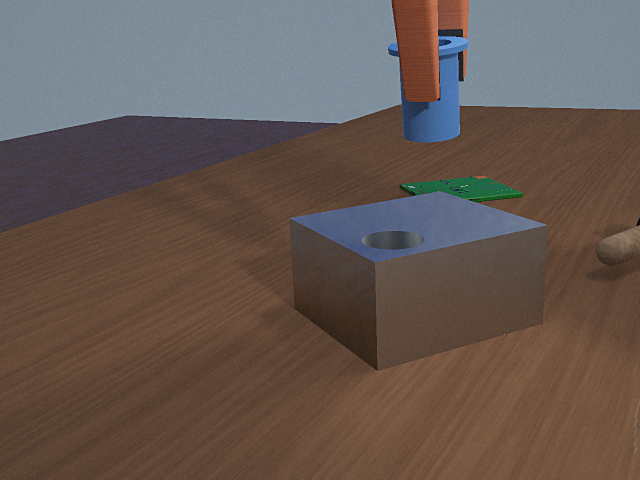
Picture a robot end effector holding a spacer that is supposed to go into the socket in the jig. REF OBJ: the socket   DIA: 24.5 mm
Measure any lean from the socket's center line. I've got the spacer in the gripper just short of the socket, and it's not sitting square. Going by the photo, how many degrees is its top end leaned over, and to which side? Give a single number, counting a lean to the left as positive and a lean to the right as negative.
2°
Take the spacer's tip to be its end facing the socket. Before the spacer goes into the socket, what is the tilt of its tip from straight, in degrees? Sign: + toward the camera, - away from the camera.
-7°
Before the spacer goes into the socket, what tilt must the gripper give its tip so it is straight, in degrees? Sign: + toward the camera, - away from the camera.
+7°
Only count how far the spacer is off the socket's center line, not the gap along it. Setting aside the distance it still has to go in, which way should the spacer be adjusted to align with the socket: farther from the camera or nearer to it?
Farther
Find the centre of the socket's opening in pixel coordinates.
(392, 239)
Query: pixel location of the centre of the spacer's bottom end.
(431, 134)
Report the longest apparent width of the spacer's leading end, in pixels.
57
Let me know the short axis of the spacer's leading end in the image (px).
16
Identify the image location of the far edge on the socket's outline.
(393, 230)
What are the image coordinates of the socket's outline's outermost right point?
(424, 239)
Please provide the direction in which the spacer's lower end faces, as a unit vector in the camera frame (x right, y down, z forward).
[0.10, 0.91, 0.40]
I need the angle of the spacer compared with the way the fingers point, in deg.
0
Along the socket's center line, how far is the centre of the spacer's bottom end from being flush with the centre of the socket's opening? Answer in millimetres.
42.2 mm
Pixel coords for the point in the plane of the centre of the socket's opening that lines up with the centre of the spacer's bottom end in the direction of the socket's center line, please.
(431, 243)
